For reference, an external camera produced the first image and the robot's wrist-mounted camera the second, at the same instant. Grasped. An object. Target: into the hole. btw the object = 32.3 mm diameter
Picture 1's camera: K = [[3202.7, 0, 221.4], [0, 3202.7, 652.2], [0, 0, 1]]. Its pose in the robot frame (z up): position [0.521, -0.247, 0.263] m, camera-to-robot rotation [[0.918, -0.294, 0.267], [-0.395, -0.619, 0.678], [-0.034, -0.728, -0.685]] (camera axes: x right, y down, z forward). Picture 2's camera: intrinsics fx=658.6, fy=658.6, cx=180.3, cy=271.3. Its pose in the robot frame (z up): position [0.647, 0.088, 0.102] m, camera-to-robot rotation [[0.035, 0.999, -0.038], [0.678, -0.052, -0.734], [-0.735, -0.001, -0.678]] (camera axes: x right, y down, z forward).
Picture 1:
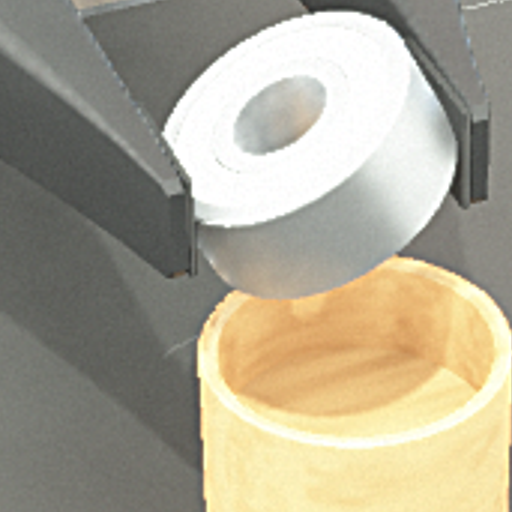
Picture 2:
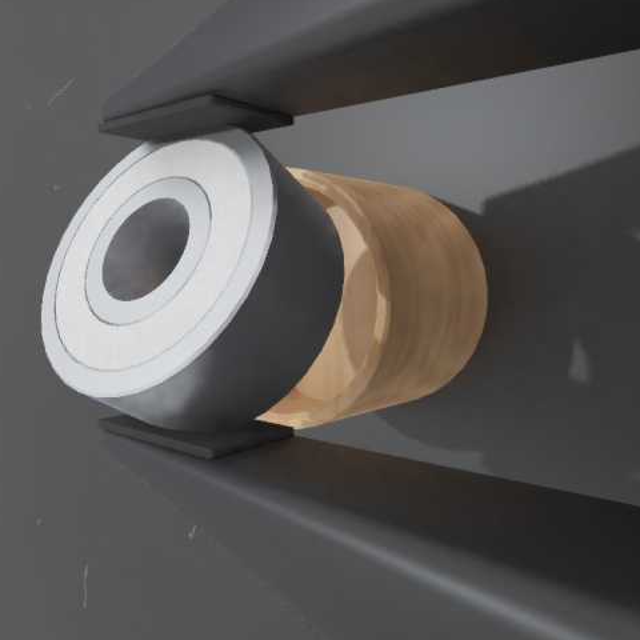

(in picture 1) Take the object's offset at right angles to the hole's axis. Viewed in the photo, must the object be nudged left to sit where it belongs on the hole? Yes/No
No
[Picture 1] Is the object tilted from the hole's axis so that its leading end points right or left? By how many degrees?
25° right
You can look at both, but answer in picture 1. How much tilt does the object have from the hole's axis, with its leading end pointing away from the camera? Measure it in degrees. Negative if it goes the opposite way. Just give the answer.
8
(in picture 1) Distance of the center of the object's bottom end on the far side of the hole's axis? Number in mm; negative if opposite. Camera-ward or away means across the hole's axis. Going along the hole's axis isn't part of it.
6.1
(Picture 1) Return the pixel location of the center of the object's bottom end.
(330, 192)
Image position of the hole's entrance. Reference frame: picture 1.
(355, 344)
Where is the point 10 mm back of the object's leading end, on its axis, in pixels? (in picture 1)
(292, 134)
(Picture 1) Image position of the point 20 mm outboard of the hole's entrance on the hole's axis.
(354, 205)
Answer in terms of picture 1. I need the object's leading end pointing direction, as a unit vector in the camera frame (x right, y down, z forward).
[0.46, 0.57, 0.68]
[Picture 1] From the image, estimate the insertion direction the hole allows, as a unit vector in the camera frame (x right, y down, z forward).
[0.03, 0.73, 0.68]
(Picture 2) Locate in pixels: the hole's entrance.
(270, 298)
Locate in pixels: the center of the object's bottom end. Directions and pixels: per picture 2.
(219, 300)
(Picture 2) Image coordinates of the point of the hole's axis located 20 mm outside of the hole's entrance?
(166, 302)
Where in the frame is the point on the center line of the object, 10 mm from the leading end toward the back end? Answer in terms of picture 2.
(164, 262)
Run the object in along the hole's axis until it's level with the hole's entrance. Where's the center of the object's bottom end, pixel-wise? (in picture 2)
(309, 297)
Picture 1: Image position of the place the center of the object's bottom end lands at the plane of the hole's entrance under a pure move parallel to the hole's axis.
(332, 313)
